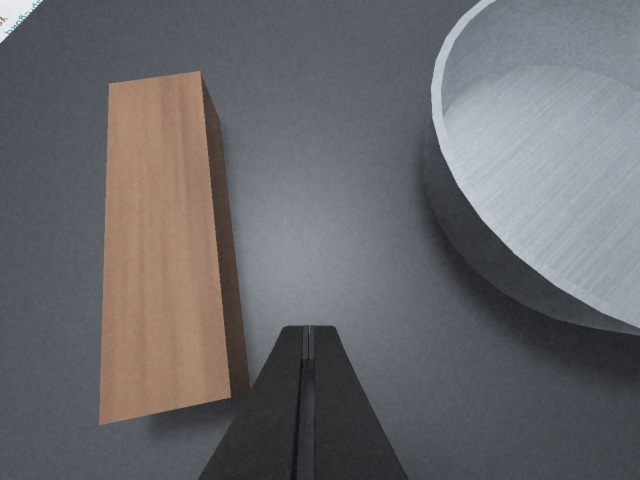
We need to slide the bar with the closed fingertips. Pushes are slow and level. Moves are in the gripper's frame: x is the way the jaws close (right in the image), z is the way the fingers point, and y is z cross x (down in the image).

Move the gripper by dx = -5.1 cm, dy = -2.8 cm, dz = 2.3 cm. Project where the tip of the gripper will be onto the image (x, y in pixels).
(179, 234)

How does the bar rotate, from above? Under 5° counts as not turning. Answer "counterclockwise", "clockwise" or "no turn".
clockwise

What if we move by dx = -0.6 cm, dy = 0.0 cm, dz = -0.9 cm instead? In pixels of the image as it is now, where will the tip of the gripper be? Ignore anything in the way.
(291, 345)

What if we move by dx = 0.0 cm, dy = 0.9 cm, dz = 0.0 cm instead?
(309, 351)
